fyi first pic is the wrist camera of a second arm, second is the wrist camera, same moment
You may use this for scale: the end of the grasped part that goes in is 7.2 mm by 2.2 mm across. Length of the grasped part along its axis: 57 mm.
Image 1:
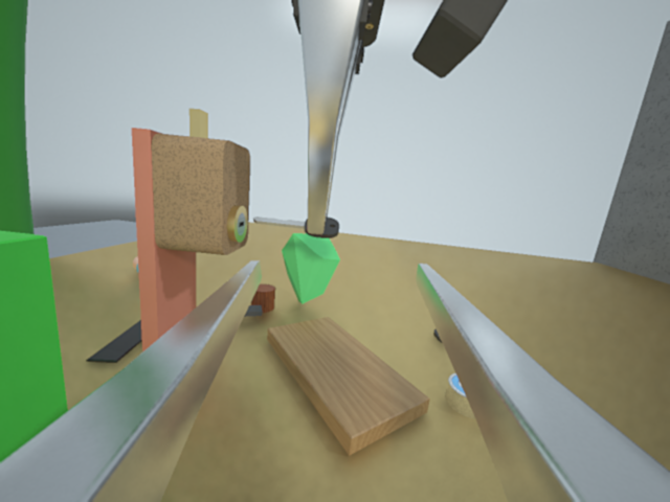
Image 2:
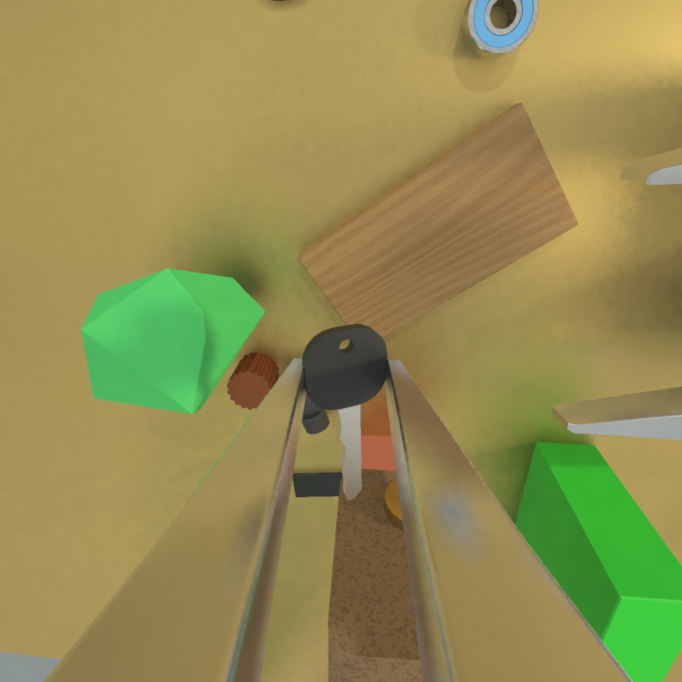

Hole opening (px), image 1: [241, 224]
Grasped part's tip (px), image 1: [253, 219]
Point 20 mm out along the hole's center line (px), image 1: [275, 227]
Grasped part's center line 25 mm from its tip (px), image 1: [291, 223]
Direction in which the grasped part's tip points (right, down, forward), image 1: [-0.99, -0.11, -0.04]
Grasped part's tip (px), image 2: [349, 497]
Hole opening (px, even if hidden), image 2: [419, 498]
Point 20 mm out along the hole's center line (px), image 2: [425, 447]
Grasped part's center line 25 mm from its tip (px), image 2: [347, 430]
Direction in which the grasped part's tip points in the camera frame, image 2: [0.03, 0.91, 0.41]
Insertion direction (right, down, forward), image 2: [-0.01, 0.91, 0.42]
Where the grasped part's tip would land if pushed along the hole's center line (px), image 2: [349, 497]
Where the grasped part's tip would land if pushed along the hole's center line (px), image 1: [253, 218]
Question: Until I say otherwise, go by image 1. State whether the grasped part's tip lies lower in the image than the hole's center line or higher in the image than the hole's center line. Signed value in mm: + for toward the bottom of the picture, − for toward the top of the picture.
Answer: -4.0
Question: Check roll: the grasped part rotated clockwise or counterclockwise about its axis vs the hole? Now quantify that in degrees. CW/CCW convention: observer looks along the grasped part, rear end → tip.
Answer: 23.6 deg counterclockwise
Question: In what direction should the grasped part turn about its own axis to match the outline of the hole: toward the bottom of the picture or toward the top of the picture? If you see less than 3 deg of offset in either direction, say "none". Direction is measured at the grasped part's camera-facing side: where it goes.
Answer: Up
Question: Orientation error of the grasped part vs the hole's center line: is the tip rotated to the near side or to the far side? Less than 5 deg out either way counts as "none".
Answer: none
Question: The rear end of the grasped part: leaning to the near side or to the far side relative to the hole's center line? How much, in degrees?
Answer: 2.6 deg to the far side
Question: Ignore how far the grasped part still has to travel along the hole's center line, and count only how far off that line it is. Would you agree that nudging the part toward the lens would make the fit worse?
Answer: No
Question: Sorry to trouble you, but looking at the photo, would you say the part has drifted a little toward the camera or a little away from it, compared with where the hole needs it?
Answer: away
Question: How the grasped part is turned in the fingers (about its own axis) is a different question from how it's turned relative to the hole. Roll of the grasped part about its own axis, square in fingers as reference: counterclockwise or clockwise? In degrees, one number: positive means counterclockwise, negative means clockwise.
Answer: 21.2
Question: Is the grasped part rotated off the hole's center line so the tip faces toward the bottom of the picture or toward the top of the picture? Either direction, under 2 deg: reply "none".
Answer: none
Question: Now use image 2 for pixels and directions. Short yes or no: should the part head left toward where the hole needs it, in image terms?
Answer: No
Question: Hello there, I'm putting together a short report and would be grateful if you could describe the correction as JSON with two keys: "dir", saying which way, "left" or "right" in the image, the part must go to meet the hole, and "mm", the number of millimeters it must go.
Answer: {"dir": "right", "mm": 21.4}
